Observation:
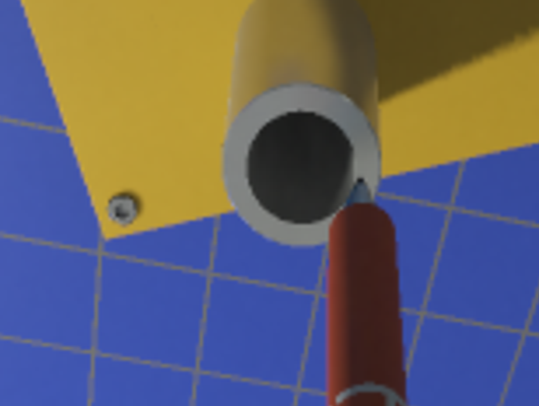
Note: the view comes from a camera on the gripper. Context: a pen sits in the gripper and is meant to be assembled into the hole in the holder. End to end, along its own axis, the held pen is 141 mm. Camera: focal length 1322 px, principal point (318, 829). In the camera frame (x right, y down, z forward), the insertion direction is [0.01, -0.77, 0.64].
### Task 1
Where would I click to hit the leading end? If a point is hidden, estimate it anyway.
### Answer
(360, 180)
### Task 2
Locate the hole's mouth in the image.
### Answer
(301, 169)
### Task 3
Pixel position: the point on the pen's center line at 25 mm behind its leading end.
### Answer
(362, 260)
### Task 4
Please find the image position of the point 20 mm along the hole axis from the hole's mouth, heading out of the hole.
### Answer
(299, 230)
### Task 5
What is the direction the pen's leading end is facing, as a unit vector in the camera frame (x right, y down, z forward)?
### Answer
[0.01, -0.77, 0.64]
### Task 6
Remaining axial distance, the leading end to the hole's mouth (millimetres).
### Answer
4.9 mm
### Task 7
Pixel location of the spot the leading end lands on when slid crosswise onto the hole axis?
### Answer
(301, 183)
